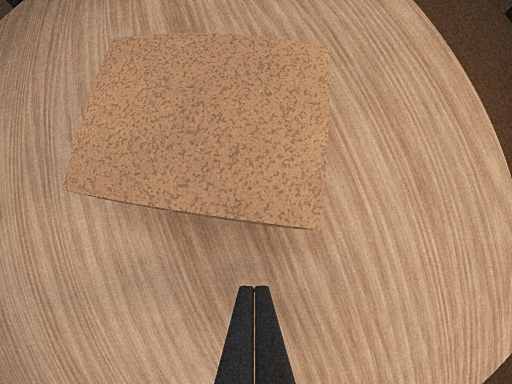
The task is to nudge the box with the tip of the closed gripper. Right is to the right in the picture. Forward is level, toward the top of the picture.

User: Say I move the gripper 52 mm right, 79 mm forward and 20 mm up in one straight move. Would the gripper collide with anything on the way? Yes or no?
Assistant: Yes
